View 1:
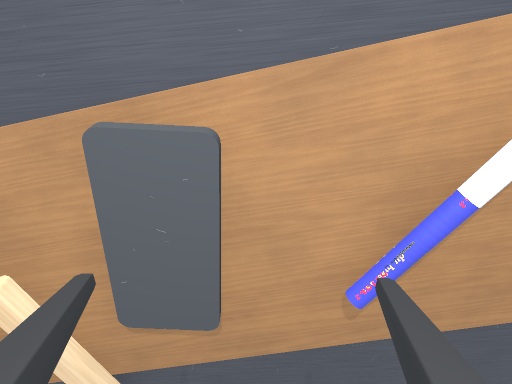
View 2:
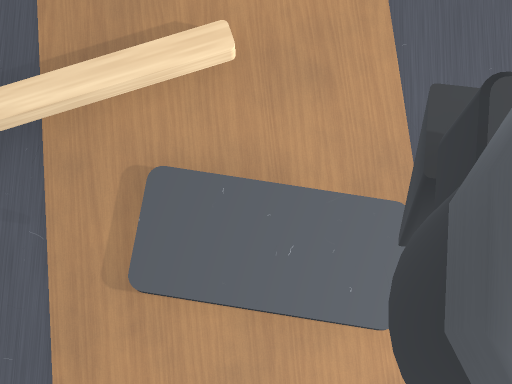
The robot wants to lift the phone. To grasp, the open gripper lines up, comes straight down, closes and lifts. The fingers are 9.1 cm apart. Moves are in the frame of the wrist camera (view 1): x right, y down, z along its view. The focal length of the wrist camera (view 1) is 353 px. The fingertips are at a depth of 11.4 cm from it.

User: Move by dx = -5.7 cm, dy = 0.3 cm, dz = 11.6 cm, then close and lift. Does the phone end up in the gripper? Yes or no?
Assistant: Yes

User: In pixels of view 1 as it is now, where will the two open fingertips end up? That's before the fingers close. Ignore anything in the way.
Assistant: [88, 239] and [227, 241]

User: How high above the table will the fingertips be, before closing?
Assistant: 0.5 cm

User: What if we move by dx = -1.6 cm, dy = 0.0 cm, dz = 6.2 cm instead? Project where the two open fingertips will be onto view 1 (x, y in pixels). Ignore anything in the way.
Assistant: [119, 248] and [301, 251]

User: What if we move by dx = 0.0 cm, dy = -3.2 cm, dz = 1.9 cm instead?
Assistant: [117, 181] and [358, 184]

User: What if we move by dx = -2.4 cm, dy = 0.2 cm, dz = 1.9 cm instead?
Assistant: [54, 272] and [295, 275]

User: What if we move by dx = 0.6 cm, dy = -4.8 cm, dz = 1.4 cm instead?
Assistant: [128, 137] and [380, 140]
